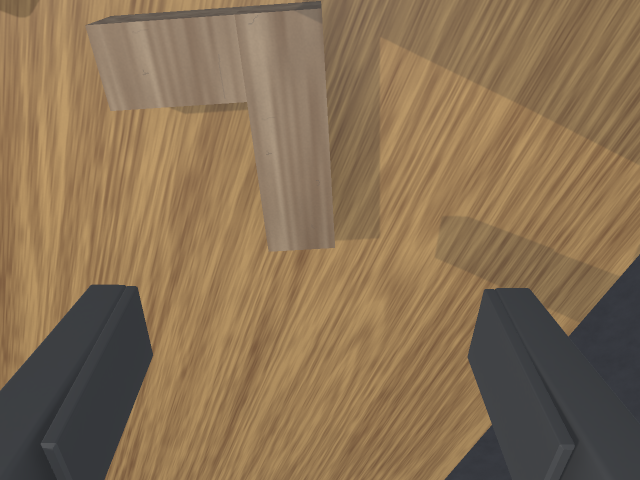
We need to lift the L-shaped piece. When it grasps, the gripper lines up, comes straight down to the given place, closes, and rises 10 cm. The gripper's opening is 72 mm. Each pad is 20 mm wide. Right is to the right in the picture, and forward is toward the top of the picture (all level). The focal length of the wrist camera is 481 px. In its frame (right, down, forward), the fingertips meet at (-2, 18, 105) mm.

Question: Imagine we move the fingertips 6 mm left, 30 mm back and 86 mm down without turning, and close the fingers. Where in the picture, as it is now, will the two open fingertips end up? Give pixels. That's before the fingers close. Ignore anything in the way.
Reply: (210, 235) and (388, 237)

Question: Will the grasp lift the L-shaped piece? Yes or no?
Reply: Yes
